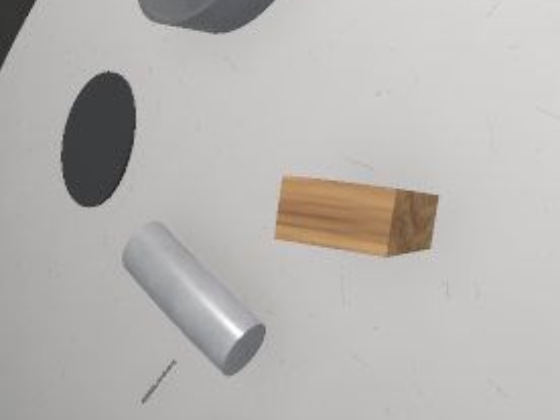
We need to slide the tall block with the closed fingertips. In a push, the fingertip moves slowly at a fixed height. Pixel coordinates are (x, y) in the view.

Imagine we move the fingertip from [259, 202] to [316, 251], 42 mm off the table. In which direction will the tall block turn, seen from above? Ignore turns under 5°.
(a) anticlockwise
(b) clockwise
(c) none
a
